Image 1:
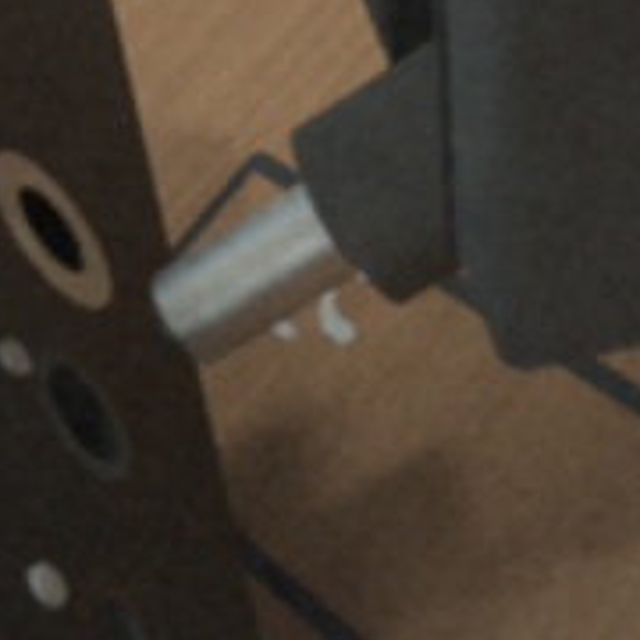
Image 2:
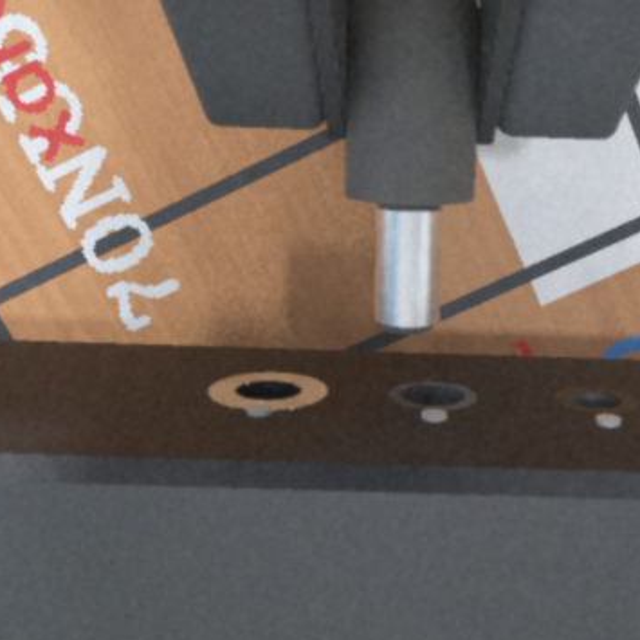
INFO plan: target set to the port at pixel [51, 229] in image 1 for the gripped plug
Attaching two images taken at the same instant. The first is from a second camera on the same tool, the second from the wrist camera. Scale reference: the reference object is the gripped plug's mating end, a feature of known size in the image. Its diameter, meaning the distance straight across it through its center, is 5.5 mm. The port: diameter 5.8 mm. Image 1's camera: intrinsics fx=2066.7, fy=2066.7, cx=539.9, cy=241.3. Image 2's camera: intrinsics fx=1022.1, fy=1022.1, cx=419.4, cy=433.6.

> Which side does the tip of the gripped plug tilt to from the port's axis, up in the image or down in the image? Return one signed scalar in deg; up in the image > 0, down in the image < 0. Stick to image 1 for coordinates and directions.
1
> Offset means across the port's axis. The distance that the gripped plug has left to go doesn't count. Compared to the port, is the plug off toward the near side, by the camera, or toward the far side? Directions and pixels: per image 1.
Toward the near side, 8.8 mm.
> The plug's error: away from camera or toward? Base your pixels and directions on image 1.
Toward the camera.
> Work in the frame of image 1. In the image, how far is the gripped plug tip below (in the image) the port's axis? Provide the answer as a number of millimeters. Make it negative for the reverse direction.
7.9
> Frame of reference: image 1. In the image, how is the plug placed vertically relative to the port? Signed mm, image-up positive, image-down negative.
-7.9 mm
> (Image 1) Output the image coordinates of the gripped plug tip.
(172, 327)
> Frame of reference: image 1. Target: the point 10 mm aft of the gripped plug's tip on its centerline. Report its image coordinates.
(333, 226)
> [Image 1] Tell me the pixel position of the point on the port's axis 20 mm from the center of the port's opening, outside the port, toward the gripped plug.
(345, 36)
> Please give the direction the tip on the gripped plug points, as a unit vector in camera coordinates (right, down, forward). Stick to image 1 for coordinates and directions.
[-0.84, 0.52, 0.15]
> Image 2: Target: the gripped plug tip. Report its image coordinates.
(406, 329)
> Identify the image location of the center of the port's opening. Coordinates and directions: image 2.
(268, 390)
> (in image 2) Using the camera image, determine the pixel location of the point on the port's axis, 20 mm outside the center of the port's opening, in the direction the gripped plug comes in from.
(264, 152)
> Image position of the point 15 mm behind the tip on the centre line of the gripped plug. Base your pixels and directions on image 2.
(411, 146)
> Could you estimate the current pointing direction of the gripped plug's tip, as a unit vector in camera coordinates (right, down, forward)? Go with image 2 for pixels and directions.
[-0.03, 0.94, 0.33]
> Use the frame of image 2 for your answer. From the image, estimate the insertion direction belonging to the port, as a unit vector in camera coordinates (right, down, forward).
[-0.03, 0.94, 0.35]
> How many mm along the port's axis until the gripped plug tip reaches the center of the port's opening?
5.8 mm
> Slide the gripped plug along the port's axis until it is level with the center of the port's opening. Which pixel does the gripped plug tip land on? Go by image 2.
(404, 393)
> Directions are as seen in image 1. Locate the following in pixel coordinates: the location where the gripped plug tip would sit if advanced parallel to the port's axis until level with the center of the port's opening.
(83, 384)
